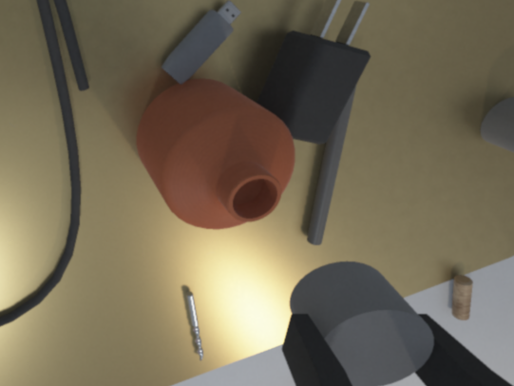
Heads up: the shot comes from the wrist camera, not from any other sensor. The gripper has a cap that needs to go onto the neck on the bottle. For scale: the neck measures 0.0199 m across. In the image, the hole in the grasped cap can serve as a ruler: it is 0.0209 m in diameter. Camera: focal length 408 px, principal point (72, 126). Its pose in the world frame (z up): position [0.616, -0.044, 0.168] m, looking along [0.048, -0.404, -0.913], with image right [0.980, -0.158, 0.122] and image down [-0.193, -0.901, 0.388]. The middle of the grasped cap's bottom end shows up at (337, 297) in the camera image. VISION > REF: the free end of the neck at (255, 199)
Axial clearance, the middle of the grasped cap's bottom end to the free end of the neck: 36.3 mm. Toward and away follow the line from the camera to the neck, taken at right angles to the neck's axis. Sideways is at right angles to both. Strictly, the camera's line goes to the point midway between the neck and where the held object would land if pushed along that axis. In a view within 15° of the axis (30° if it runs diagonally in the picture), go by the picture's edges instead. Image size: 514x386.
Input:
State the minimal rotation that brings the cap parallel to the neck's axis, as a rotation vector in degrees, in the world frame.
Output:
[3, 10, 0]
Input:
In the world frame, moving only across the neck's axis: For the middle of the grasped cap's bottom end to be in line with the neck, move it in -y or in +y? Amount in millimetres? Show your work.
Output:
Move right ≈ 2.4 mm, along [0.82, 0.57, 0.00]
Move away from the camera ≈ -10.2 mm, along [0.57, -0.82, 0.00]
y: 2.4 × 0.57 + -10.2 × -0.82 = 9.7 mm
Answer: +y, 9.7 mm
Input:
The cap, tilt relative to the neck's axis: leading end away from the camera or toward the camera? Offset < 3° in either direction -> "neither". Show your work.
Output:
If it were straight, the cap would be seen about 58° from end-on
It's seen about 50° from end-on
Its rear end leans 58 - 50 = 8° toward the camera, so its leading end points away from the camera
Answer: Away
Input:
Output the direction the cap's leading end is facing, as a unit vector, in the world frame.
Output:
[0.17, -0.04, -0.98]
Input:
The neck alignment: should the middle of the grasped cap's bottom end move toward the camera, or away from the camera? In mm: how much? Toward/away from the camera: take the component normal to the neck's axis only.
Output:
Toward, 10.2 mm
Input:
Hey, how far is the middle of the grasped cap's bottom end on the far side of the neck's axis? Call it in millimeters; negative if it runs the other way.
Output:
10.2
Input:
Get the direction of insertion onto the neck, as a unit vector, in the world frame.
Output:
[0.00, 0.00, -1.00]
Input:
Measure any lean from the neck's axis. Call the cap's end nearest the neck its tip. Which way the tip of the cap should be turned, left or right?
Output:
It should be turned to the left.
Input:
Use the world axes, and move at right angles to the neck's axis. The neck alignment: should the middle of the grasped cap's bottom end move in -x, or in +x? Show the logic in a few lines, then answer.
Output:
Move right ≈ 2.4 mm, along [0.82, 0.57, 0.00]
Move away from the camera ≈ -10.2 mm, along [0.57, -0.82, 0.00]
x: 2.4 × 0.82 + -10.2 × 0.57 = -3.8 mm
Answer: -x
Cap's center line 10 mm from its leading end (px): (358, 327)
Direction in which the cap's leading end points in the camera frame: [0.06, -0.38, 0.93]
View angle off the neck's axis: 45°
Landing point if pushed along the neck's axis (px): (264, 219)
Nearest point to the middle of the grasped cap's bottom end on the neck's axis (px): (327, 274)
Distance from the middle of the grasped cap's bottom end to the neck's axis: 10.5 mm
